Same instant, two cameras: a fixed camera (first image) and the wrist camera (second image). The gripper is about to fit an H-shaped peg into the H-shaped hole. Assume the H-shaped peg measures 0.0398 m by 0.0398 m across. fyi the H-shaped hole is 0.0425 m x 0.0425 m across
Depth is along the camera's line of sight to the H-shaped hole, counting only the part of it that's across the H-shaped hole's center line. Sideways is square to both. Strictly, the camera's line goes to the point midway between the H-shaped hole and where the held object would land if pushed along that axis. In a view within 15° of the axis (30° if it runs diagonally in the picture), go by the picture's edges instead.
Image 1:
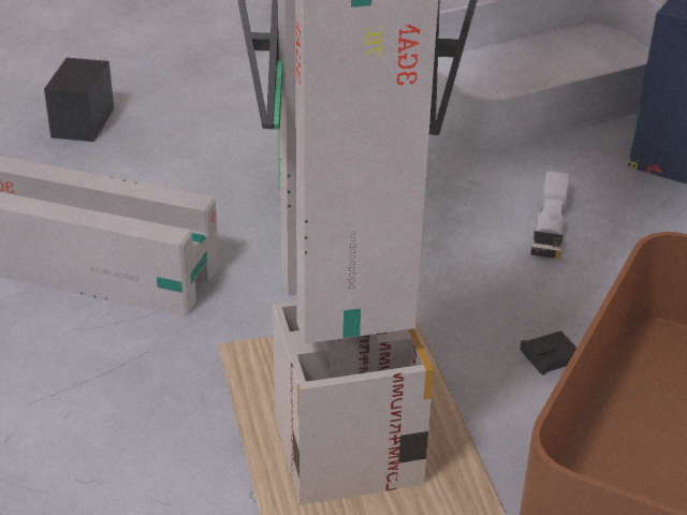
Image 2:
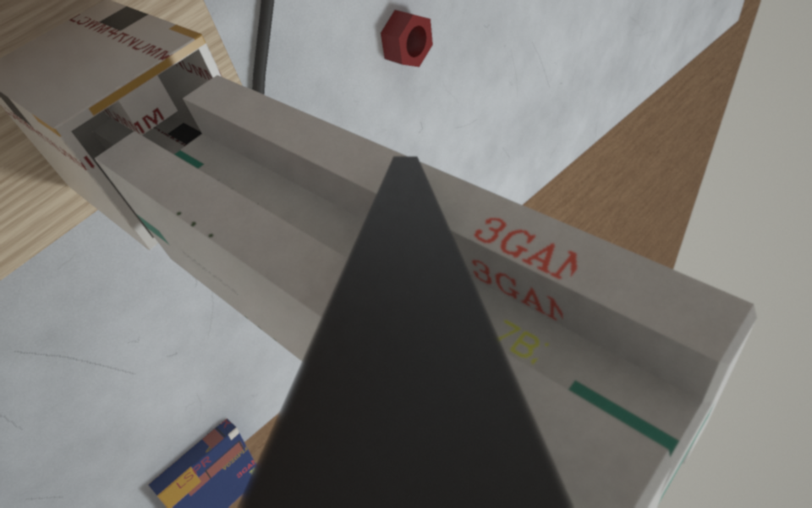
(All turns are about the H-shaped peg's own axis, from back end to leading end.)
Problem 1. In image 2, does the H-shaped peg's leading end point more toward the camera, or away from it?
Away
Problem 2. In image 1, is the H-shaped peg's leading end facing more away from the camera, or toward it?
Away
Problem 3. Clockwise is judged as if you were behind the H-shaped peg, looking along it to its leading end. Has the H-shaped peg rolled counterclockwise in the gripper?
Yes
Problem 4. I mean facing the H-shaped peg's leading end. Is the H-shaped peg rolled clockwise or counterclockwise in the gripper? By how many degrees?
Clockwise, 16°
